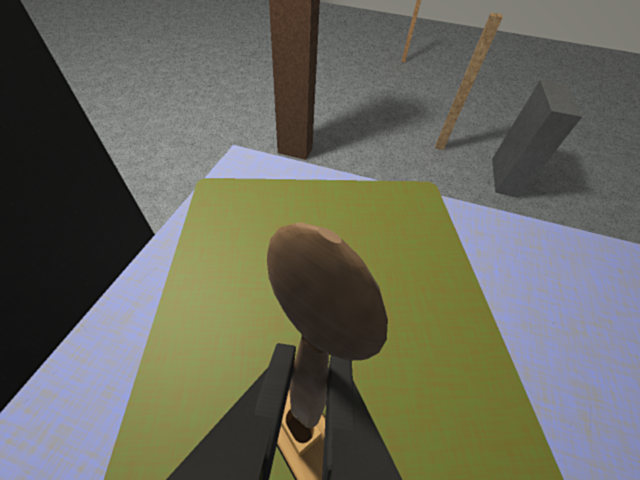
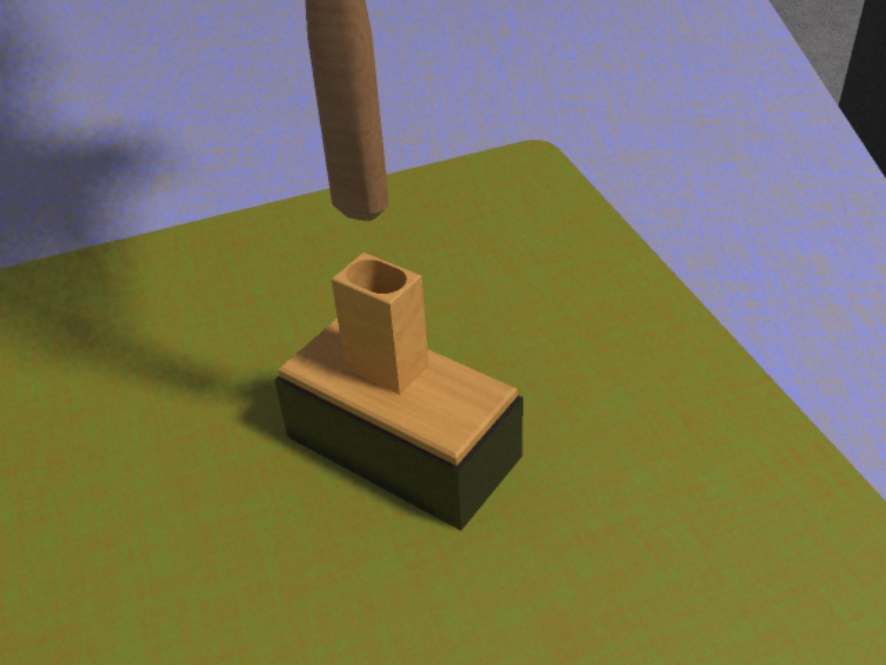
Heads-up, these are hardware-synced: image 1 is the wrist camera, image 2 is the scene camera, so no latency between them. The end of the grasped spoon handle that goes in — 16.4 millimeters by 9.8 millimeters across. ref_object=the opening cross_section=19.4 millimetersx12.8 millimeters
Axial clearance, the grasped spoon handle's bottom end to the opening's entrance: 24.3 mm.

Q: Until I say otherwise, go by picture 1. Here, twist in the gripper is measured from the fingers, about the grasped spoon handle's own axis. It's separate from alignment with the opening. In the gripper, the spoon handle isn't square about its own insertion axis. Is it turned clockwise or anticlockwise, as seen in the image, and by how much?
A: clockwise, 30°
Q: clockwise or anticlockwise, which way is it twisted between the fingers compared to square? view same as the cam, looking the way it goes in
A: clockwise
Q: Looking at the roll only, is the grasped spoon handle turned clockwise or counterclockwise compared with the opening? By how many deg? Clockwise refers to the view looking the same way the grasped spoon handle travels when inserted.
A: counterclockwise, 16°
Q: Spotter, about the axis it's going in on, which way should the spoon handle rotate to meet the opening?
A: Clockwise
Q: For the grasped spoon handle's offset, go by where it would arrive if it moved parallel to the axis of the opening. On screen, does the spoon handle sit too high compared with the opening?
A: Yes
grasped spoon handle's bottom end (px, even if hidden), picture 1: x=305, y=413
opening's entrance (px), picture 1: x=299, y=424
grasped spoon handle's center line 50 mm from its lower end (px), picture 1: x=308, y=391
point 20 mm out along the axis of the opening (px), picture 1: x=300, y=418
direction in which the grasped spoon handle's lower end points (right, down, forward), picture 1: [-0.06, 0.63, 0.78]
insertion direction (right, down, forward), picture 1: [-0.06, 0.63, 0.78]
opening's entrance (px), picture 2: x=376, y=276
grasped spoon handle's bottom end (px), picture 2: x=361, y=213
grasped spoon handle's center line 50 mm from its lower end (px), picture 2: x=340, y=43
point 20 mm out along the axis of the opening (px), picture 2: x=369, y=220
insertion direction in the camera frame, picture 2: [0.05, 0.75, 0.66]
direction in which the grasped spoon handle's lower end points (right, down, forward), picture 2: [0.05, 0.75, 0.66]
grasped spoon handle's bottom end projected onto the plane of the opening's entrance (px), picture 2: x=370, y=282
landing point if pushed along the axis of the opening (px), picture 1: x=304, y=420
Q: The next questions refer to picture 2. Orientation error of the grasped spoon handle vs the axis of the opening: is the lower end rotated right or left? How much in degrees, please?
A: 0°
